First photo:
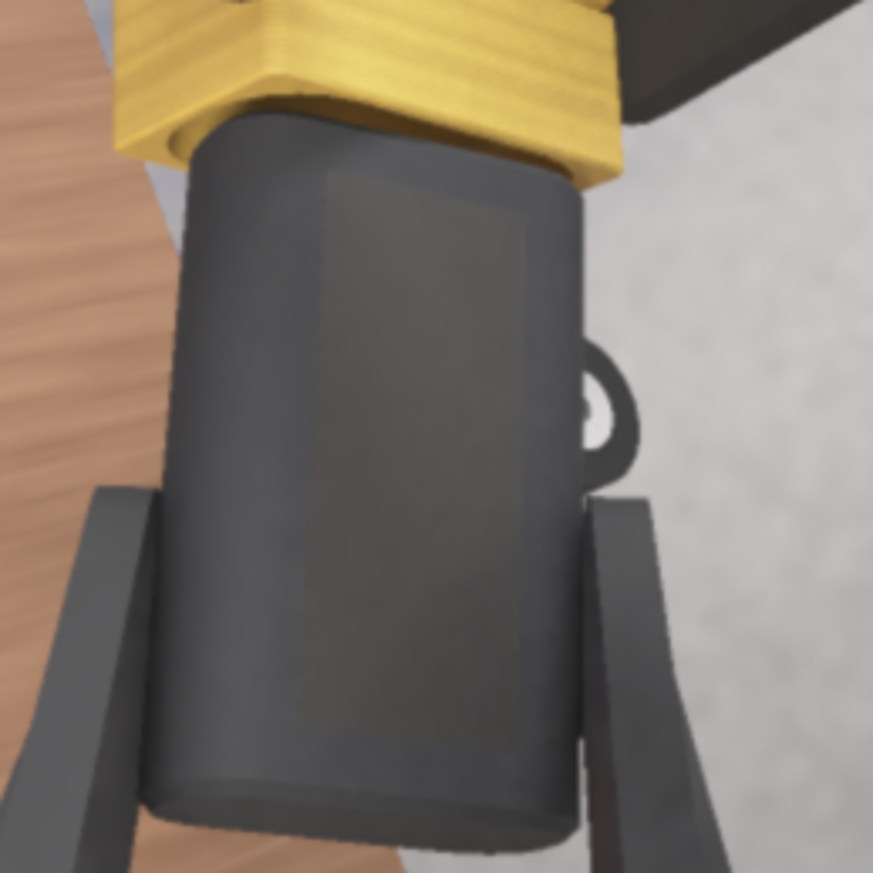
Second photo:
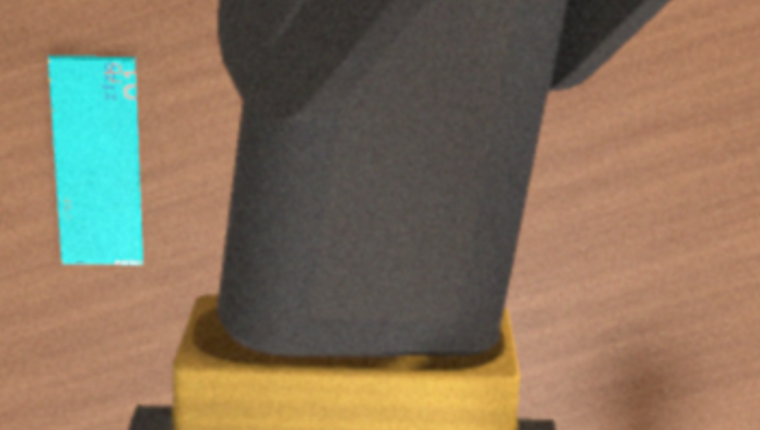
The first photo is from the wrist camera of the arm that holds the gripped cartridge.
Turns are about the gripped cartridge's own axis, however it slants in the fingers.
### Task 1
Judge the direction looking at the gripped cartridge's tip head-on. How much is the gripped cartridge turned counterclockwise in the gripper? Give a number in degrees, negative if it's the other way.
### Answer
+24
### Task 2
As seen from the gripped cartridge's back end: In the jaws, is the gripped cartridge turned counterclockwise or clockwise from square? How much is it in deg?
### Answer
24° clockwise
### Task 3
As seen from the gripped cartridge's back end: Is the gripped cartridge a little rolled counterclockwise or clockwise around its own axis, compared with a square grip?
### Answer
clockwise
